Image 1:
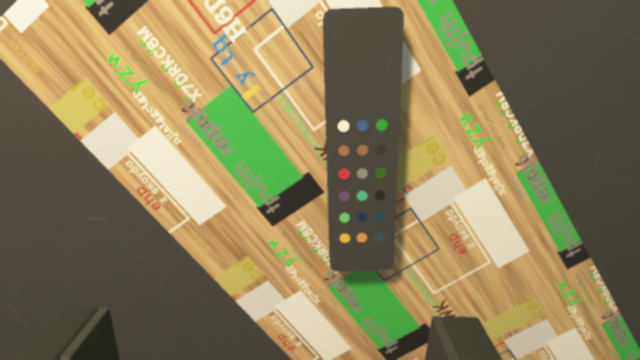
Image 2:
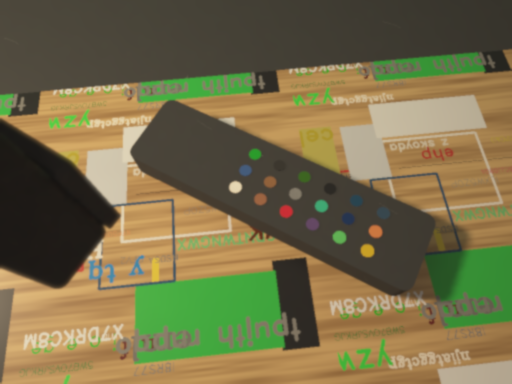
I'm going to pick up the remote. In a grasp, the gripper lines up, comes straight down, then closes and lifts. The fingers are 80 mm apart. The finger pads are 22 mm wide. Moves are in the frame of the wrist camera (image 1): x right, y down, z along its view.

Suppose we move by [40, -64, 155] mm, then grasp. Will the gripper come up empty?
No.

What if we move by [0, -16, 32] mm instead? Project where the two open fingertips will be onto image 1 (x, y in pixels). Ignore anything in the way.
[168, 254] and [399, 260]
